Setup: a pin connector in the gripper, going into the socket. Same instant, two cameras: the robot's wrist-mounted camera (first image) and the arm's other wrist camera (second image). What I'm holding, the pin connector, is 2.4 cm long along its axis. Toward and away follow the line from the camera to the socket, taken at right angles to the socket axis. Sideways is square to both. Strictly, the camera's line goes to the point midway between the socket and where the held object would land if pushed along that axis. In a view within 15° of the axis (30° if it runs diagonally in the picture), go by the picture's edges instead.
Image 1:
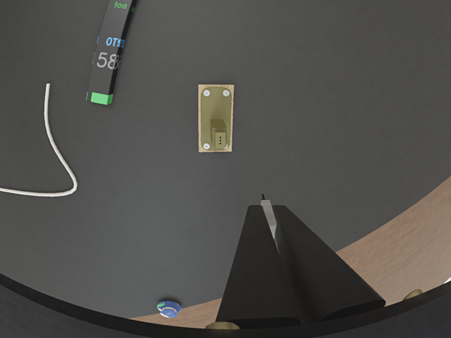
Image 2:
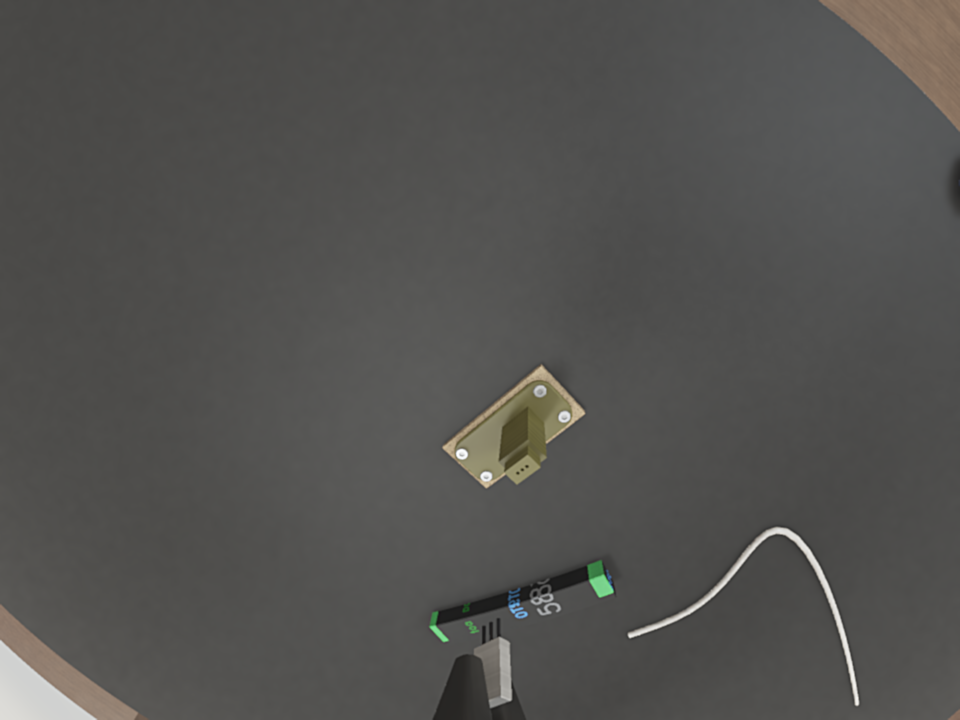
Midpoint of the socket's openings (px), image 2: [522, 470]
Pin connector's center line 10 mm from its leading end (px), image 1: [265, 212]
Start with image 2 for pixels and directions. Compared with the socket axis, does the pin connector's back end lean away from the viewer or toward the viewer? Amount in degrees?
5 deg away
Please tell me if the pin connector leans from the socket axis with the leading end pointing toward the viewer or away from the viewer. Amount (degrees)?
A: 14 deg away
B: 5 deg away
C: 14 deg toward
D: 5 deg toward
D
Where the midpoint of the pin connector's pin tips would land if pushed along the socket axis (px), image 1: [233, 140]
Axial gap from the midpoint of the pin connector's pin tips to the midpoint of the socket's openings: 88.0 mm
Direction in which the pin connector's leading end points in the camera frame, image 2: [0.00, -0.42, 0.91]
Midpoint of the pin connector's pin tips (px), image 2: [491, 622]
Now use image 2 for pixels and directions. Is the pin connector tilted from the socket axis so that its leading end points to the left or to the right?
Left
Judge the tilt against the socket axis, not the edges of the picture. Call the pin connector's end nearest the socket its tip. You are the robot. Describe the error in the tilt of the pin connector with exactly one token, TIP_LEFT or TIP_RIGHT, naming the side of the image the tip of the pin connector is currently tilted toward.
TIP_LEFT
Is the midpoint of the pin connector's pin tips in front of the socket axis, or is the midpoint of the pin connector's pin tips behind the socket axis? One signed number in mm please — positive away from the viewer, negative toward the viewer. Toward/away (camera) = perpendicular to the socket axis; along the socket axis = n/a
-7.8
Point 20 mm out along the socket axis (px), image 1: [223, 148]
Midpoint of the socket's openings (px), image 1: [220, 140]
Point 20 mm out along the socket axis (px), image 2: [521, 498]
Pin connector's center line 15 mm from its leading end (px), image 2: [491, 671]
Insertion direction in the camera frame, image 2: [0.08, -0.33, 0.94]
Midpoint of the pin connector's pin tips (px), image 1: [262, 199]
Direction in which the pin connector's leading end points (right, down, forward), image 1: [0.00, -0.41, 0.91]
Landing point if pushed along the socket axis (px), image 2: [506, 453]
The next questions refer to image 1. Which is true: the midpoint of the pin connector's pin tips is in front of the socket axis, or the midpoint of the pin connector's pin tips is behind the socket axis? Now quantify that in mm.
4.4 mm behind
